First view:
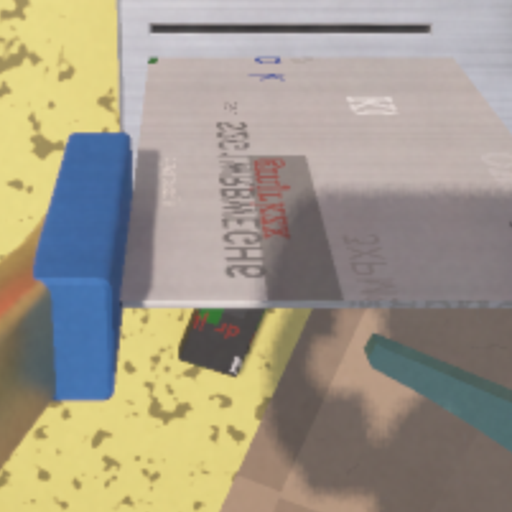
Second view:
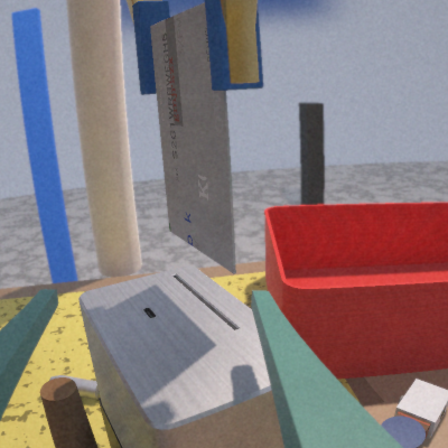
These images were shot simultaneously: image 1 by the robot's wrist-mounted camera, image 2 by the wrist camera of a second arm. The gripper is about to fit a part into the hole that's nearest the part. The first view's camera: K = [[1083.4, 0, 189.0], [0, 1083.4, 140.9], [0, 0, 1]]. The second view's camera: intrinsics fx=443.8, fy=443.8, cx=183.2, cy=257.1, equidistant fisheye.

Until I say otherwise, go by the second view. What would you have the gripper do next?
It's lined up and straight, so slide it straight in.
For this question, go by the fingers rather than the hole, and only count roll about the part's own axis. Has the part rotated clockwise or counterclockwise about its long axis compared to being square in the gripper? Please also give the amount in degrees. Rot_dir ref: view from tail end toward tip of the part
0 deg
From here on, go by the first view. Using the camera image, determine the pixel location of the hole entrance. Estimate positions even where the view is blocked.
[290, 29]
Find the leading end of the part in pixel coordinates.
[300, 59]
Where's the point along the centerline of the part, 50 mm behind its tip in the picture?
[335, 169]
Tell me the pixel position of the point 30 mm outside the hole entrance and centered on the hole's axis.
[306, 77]
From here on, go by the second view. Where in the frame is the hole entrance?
[201, 298]
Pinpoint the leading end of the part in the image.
[198, 249]
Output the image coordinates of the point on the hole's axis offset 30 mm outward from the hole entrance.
[195, 225]
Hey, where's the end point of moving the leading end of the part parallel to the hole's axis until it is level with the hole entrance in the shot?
[201, 298]
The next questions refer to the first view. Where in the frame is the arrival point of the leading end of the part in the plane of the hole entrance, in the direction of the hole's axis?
[290, 28]
